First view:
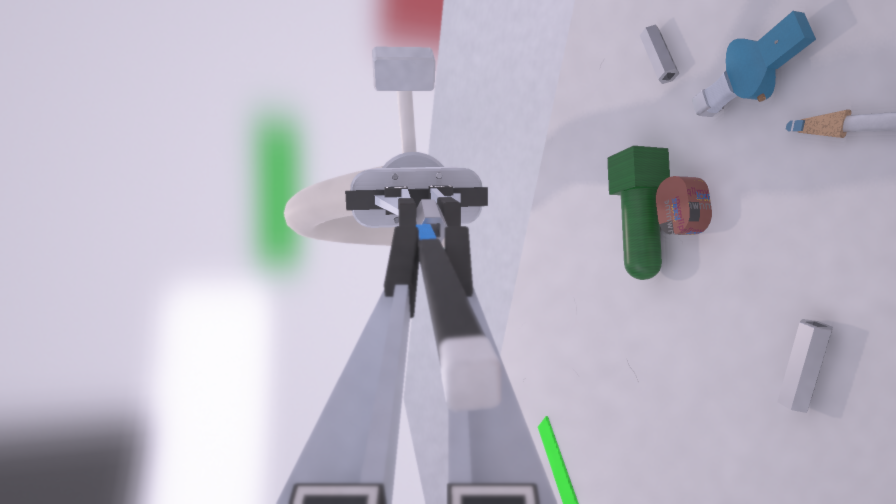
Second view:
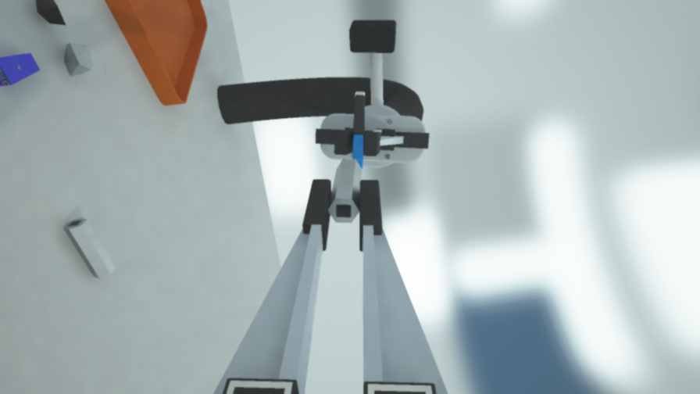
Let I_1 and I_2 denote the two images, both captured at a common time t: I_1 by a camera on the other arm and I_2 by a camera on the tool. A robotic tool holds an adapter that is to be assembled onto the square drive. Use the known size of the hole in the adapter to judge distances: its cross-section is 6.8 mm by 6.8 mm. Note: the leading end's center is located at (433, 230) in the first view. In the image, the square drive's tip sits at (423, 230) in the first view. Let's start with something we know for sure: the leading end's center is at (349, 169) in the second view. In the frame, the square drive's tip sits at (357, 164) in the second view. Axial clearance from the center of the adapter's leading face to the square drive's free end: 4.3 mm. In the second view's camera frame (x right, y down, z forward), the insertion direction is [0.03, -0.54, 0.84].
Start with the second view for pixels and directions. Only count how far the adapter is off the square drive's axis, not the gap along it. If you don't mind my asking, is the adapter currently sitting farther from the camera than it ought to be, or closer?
farther
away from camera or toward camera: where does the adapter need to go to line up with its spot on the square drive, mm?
toward camera, 1 mm
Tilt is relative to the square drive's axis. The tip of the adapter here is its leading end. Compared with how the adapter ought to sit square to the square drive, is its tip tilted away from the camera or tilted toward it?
Away from the camera
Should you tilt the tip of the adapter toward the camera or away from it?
toward
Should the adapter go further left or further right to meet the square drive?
right
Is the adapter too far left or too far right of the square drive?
left
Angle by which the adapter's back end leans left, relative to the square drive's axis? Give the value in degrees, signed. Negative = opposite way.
1
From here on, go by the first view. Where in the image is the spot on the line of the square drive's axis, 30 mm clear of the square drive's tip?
(420, 220)
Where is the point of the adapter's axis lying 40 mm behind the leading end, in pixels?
(428, 212)
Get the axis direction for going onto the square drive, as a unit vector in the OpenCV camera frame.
[0.11, 0.23, -0.97]
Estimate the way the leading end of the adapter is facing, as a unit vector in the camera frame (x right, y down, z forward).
[0.09, 0.29, -0.95]
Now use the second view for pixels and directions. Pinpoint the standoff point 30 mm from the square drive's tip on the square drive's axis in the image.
(356, 191)
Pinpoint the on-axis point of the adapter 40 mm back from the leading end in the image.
(344, 204)
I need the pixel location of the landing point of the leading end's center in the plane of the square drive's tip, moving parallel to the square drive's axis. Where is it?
(349, 165)
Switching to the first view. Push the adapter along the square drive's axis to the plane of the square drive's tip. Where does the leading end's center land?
(433, 232)
